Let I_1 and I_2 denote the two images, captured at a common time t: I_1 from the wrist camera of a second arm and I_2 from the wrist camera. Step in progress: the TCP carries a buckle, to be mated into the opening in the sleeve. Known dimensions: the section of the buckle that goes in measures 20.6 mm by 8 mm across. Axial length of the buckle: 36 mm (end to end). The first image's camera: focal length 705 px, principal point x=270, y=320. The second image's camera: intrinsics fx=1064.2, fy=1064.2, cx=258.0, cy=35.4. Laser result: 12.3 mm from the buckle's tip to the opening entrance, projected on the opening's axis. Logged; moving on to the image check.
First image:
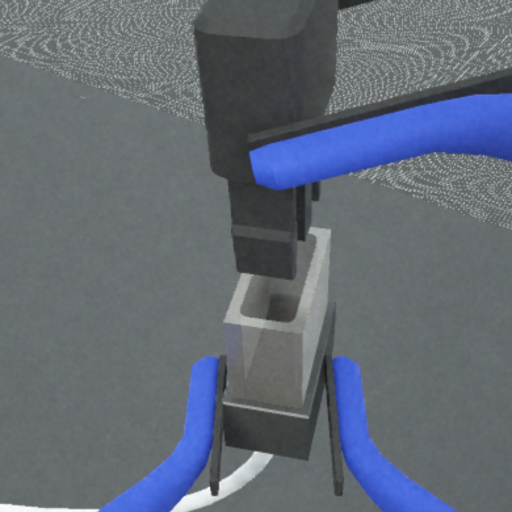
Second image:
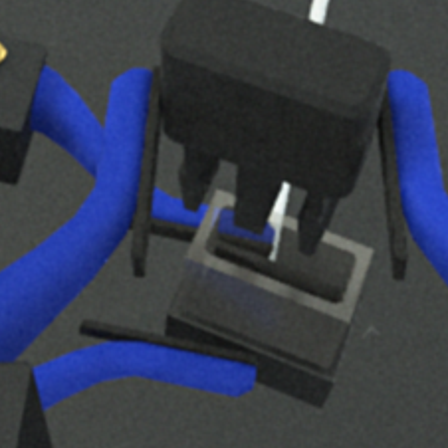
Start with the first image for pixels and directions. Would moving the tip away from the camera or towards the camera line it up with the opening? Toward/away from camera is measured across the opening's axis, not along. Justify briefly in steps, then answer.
The first image: tip at x=280, y=230, opening at x=280, y=272
The second image: tip at x=257, y=208, opening at x=280, y=253
Let g be the gap along the axis, d the offset away from the first image's camera, and s the offset to the right in the first image
s ≈ 0.2 mm
In the first image it looks 6.0 mm out along the axis: 0.74 g + 0.67 d = 6.0
In the second image it looks -4.6 mm across the axis (right is positive): 0.99 d + 0.13 s = -4.6
Solving: g = 12.3 mm, d = -4.7 mm
=> Away

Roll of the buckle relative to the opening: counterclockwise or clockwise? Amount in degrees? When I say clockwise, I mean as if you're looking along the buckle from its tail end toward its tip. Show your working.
Across its tip, its midline runs from x=253, y=226 to x=308, y=234
Matched to the opening, that would run from x=253, y=227 to x=308, y=234
So it's rolled about 1° clockwise
=> 1° clockwise

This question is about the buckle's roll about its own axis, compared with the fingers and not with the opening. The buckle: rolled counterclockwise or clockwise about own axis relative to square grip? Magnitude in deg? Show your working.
Across its tip, its midline runs from x=253, y=226 to x=308, y=234
Square in the fingers, that would run from x=253, y=233 to x=308, y=227
So it's rolled about 21° clockwise
=> 21° clockwise

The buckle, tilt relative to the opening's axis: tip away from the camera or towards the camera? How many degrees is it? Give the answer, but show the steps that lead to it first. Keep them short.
If it were straight, the buckle would be seen about 51° from end-on
It's seen about 48° from end-on
Its tail end leans 51 - 48 = 3° towards the camera, so its tip points away from the camera
=> 3° away
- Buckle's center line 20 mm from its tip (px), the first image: x=276, y=105
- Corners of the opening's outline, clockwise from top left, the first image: x=269, y=228, x=318, y=234, x=293, y=323, x=237, y=315
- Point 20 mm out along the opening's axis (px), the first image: x=278, y=165
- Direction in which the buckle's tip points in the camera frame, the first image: [0.04, 0.66, 0.75]
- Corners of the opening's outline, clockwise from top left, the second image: x=223, y=202, x=359, y=255, x=341, y=307, x=201, y=251
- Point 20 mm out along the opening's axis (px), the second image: x=300, y=184
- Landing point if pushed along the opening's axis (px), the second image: x=248, y=248
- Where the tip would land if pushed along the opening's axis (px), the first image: x=282, y=293
